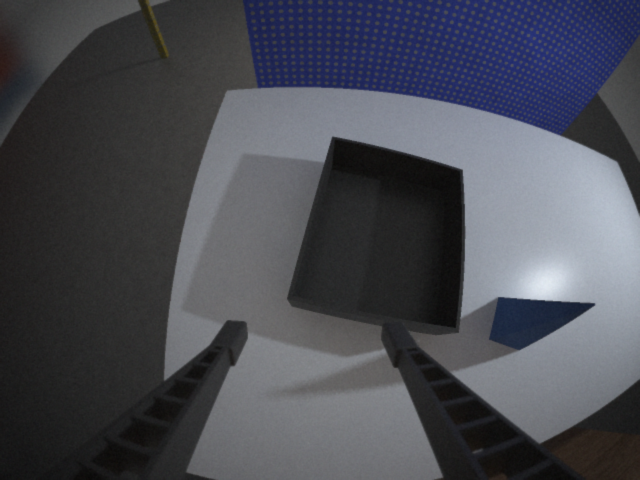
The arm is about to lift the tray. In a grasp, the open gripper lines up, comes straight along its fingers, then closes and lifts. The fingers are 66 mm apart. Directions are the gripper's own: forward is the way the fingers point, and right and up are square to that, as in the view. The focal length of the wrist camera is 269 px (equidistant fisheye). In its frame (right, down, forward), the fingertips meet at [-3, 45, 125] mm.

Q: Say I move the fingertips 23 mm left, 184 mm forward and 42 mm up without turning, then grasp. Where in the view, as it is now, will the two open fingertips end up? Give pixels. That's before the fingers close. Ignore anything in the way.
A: [266, 218] and [324, 218]

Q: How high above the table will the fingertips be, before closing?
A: 10 mm

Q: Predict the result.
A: It's held firmly, and lifts cleanly.

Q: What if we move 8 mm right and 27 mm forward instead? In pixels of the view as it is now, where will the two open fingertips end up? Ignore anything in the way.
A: [272, 309] and [384, 309]

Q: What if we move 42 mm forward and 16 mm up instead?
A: [262, 276] and [368, 278]

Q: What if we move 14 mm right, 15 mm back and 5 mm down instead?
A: [271, 357] and [416, 353]

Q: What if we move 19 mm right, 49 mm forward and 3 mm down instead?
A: [292, 300] and [390, 300]

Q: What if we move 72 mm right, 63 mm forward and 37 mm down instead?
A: [365, 336] and [443, 330]

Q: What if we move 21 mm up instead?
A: [244, 291] and [385, 292]

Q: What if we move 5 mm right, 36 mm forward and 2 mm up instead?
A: [268, 301] and [376, 302]
